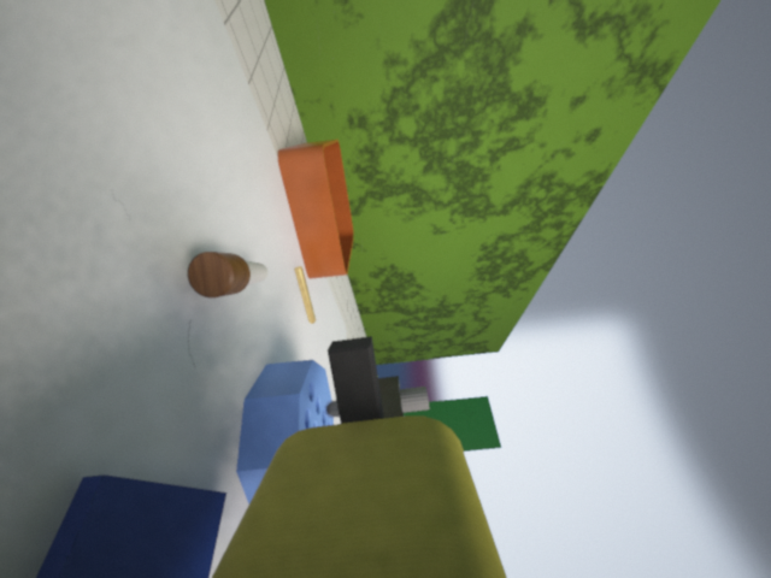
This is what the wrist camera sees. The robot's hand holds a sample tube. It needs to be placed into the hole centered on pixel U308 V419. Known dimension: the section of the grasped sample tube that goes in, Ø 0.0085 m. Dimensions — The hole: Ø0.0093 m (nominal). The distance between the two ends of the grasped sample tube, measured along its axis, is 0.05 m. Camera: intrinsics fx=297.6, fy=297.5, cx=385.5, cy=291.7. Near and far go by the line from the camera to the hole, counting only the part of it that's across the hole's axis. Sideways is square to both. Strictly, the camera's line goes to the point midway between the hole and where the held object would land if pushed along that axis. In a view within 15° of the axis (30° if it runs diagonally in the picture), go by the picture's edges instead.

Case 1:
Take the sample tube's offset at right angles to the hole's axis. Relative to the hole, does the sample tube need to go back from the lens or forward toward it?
Back from the lens, 11 mm.

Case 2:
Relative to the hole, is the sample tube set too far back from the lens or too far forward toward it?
Too far forward toward the lens, 11 mm.

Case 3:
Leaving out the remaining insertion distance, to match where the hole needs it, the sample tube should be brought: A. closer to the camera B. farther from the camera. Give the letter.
B

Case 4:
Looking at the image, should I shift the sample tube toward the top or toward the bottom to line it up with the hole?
Shift it toward the bottom of the image.

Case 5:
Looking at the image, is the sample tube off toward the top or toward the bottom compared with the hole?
It's off toward the top of the image.

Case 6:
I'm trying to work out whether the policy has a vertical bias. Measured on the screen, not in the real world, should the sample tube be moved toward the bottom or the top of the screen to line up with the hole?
Bottom
